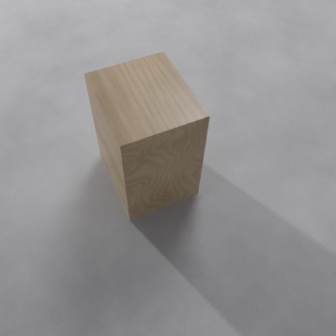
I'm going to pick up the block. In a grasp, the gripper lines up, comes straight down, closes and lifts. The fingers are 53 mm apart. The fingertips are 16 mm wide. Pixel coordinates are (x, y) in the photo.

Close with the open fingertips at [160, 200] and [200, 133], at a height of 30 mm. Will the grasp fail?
Yes.
